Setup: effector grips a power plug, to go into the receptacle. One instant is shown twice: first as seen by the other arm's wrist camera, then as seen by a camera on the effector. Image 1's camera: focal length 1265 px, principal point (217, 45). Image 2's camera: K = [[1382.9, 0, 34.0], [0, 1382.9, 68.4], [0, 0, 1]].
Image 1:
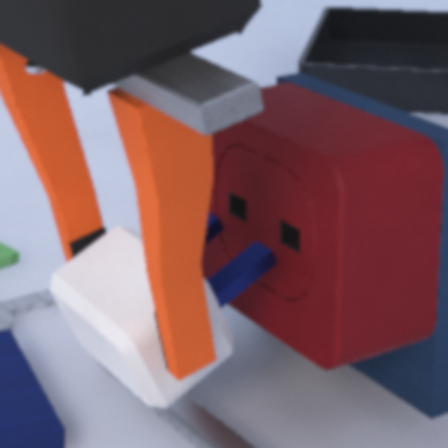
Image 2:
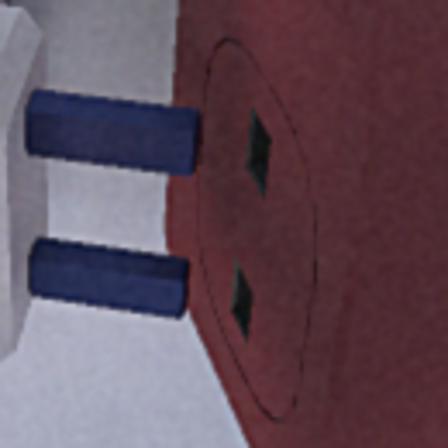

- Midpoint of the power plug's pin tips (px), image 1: (241, 234)
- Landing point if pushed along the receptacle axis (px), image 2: (242, 211)
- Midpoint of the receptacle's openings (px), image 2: (249, 230)
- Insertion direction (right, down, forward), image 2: [0.97, -0.14, 0.18]

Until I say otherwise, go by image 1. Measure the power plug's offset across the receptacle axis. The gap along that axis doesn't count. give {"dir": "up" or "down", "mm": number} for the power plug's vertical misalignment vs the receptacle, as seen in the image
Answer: {"dir": "down", "mm": 1.8}

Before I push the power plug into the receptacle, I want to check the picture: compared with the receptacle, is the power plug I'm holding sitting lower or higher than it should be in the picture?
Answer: lower
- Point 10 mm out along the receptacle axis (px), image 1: (227, 229)

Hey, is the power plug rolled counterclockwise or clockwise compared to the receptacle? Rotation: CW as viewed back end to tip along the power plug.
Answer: Clockwise

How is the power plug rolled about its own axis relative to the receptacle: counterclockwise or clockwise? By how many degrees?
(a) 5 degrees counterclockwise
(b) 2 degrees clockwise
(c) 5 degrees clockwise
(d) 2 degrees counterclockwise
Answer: b

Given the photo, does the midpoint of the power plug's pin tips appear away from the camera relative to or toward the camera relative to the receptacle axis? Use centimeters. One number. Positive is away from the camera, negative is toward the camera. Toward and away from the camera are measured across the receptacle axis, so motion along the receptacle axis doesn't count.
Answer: +0.17

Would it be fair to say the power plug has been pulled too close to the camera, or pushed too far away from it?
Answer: pushed
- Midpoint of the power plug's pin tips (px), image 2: (193, 219)
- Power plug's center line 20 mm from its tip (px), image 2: (17, 195)
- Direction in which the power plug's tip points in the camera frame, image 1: [0.76, -0.53, 0.37]
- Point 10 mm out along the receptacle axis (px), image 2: (162, 245)
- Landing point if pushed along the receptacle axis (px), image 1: (261, 229)

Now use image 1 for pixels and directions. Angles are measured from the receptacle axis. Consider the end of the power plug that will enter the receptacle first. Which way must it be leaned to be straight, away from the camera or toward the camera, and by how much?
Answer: Away from the camera, 12°

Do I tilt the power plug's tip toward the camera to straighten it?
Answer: No.
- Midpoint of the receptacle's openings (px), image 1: (262, 221)
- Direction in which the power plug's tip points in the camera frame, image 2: [0.98, 0.12, -0.18]
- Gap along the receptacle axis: 0.57 cm
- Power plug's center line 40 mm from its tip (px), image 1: (108, 338)

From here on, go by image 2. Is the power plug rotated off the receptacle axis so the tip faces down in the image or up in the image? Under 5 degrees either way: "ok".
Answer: Down

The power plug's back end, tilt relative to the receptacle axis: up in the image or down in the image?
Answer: Up

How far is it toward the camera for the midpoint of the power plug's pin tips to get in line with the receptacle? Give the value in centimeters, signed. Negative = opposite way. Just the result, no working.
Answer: +0.12

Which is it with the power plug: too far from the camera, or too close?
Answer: Too far from the camera, 1.2 mm.
